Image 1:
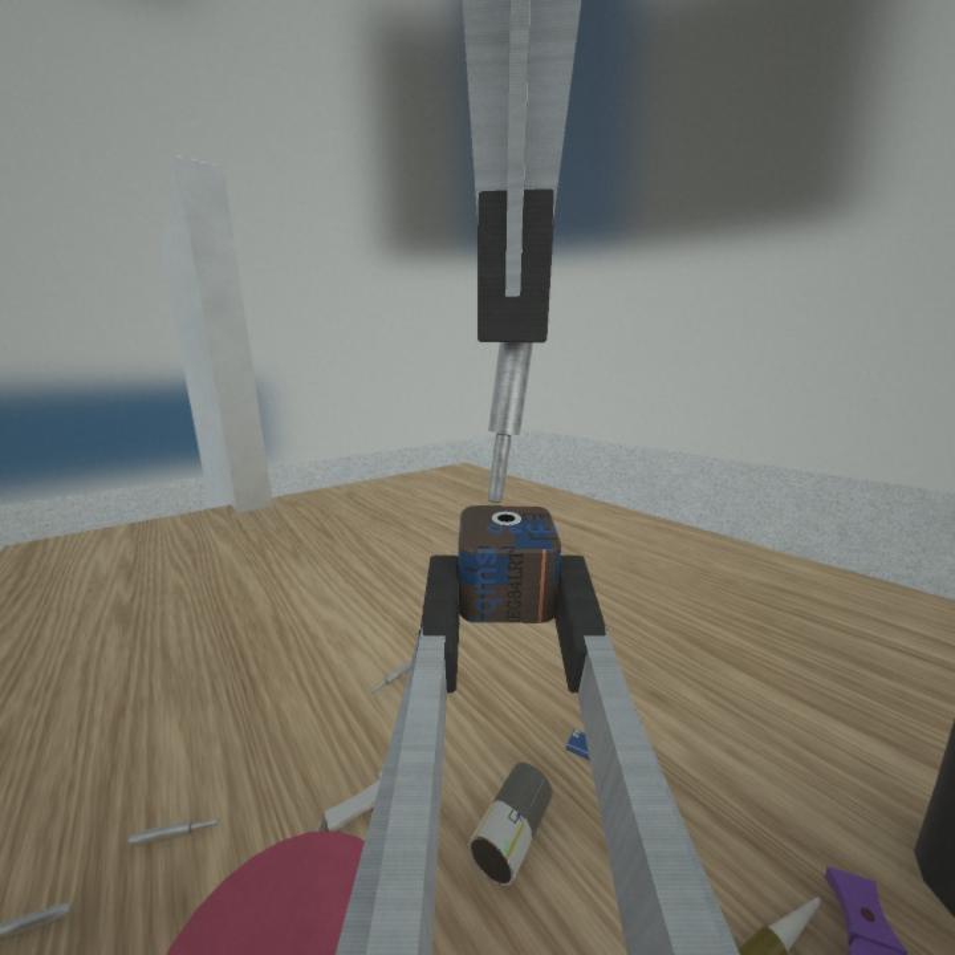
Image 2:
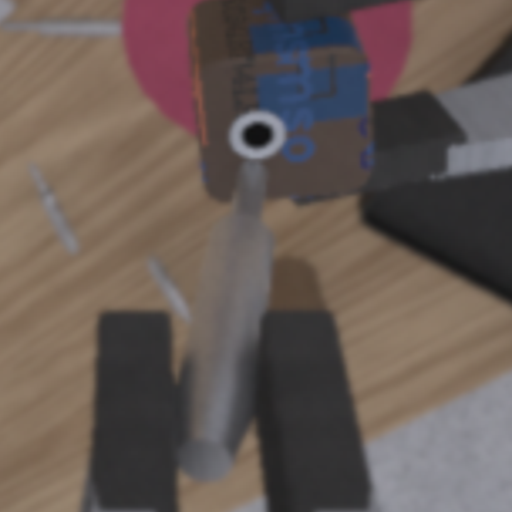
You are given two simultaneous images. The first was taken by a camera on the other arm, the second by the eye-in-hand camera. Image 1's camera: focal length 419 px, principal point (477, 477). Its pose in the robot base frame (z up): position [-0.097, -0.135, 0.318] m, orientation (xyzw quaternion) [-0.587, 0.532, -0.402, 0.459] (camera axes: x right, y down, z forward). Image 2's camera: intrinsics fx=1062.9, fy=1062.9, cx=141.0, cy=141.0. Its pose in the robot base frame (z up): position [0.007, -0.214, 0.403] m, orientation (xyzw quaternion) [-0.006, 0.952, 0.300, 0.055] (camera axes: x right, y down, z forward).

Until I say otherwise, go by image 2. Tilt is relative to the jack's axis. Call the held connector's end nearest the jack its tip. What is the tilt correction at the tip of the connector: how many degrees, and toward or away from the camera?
8° toward the camera
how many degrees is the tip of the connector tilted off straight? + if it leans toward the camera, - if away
-8°
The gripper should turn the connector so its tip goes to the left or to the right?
So the tip goes to the left.
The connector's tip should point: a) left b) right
a
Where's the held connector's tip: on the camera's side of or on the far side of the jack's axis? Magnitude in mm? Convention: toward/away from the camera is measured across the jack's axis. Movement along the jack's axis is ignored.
Far side, 3 mm
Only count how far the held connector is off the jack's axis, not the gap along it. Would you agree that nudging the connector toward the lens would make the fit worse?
No
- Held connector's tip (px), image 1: (494, 501)
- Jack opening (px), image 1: (506, 518)
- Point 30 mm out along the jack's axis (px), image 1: (509, 403)
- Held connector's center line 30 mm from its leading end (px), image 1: (510, 383)
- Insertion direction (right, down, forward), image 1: [0.00, 0.93, 0.36]
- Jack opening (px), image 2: (257, 135)
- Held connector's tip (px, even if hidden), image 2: (253, 171)
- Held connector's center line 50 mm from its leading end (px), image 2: (210, 419)
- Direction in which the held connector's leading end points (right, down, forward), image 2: [0.17, -0.45, 0.87]
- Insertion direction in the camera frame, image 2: [0.00, -0.55, 0.84]
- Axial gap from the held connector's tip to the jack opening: 4 mm
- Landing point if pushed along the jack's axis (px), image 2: (250, 154)
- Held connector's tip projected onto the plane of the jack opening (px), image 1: (494, 516)
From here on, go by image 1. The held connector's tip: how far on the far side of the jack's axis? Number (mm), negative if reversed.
1
